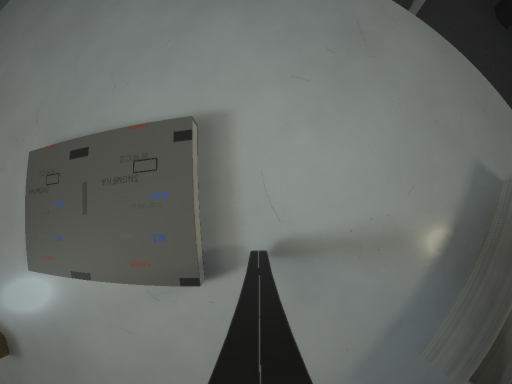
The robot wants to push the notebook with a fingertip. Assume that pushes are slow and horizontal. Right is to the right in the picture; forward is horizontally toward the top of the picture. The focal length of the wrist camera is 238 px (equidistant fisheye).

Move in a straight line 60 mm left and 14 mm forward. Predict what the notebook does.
It slides along with almost no turn.
